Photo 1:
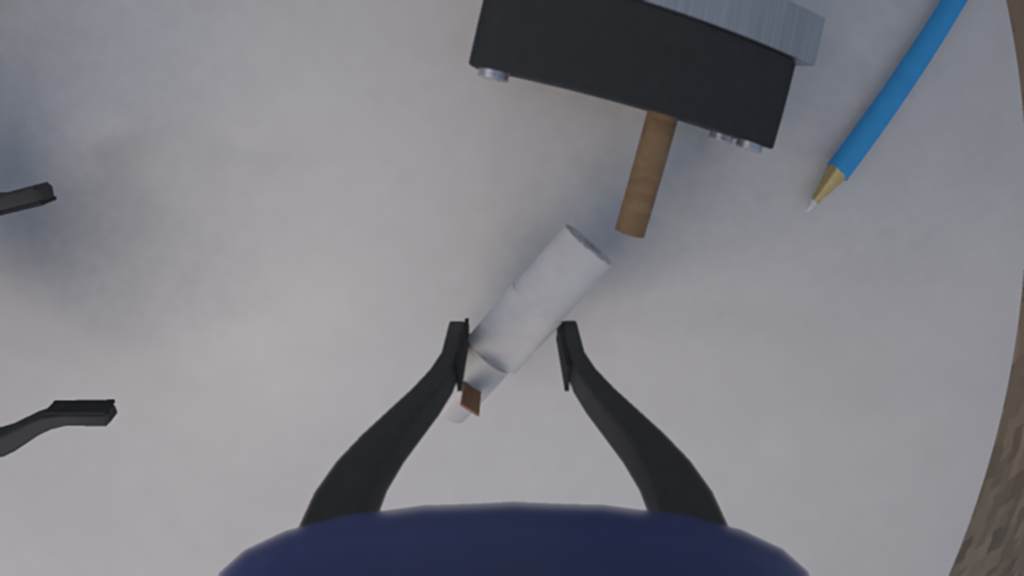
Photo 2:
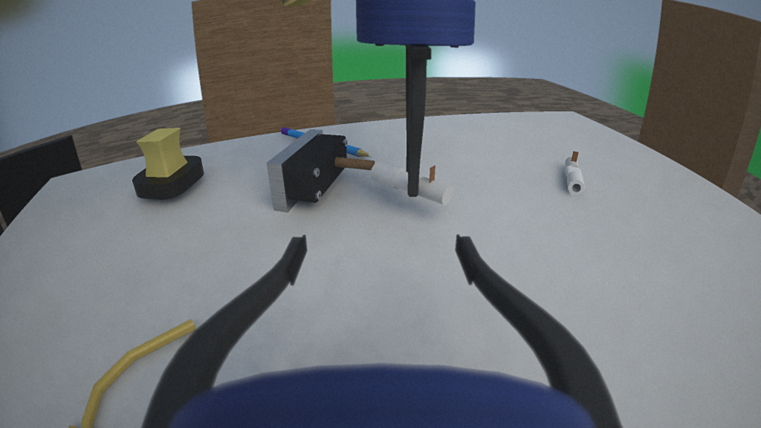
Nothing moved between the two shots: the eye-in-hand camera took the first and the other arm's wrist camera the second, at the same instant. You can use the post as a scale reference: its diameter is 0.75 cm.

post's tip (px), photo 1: [629, 232]
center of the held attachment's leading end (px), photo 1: [589, 243]
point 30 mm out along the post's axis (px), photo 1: [595, 340]
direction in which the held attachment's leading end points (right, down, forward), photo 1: [0.62, -0.73, -0.28]
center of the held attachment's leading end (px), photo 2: [377, 171]
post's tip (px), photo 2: [373, 165]
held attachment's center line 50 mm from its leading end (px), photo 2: [436, 191]
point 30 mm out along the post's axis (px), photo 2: [413, 169]
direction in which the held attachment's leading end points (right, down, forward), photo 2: [-0.77, -0.32, 0.56]
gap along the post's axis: 5.1 mm
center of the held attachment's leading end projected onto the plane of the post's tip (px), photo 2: [370, 170]
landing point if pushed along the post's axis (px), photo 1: [594, 223]
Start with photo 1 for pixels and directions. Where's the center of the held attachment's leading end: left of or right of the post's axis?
left
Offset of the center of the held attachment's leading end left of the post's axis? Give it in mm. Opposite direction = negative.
8.6
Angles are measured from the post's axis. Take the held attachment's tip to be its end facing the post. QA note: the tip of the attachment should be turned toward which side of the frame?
Left
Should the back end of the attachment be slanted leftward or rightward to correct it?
It should be slanted rightward.
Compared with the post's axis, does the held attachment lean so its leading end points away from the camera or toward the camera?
away
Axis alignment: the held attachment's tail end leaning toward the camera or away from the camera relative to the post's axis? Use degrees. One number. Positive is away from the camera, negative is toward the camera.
-8
